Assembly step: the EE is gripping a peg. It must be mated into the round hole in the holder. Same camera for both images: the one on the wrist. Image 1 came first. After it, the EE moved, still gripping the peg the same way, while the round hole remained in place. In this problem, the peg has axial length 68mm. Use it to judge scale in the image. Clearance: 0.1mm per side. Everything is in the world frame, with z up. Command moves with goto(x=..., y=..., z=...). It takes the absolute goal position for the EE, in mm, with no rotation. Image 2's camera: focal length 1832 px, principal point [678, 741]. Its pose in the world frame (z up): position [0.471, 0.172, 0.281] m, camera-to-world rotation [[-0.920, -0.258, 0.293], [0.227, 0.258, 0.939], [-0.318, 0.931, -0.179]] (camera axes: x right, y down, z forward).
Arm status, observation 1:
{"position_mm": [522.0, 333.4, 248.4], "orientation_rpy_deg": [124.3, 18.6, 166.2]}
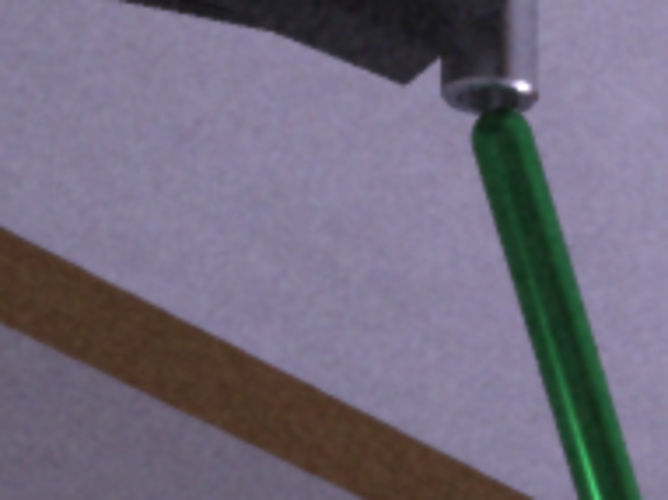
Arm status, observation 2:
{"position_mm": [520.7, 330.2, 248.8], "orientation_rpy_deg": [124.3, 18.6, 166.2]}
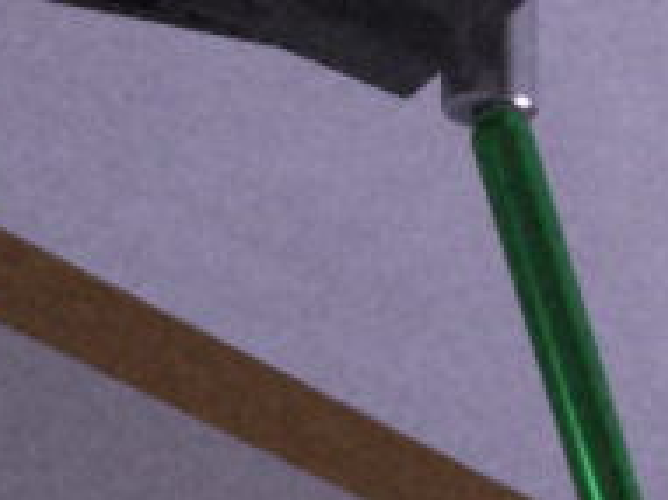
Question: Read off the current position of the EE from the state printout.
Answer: [520.7, 330.2, 248.8]

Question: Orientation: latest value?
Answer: [124.3, 18.6, 166.2]

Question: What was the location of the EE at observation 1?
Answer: [522.0, 333.4, 248.4]
